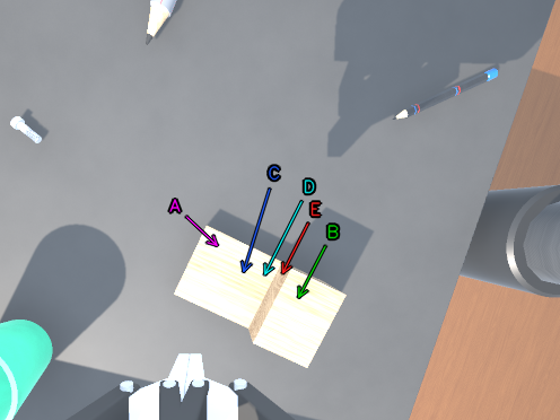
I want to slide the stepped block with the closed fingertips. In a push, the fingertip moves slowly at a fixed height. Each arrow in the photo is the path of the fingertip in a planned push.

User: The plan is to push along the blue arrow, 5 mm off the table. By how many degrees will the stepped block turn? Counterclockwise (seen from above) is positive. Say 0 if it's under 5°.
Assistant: 22
